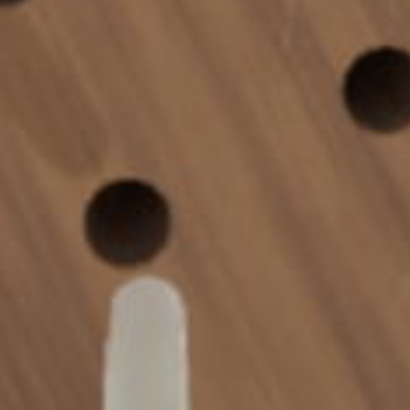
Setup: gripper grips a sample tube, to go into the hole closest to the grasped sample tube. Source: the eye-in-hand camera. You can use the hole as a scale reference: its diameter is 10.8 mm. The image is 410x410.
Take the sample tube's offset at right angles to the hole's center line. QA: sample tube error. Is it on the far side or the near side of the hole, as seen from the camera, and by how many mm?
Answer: Far side, 2.5 mm
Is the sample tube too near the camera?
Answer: No
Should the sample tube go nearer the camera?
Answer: Yes
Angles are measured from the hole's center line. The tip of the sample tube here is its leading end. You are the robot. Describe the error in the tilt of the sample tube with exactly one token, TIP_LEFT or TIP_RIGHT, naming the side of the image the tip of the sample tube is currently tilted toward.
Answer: TIP_RIGHT
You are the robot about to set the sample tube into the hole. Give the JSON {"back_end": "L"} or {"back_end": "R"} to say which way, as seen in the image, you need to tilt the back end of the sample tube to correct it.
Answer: {"back_end": "R"}
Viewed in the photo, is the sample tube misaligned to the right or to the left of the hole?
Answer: Right
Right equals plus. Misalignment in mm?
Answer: 1.2 mm
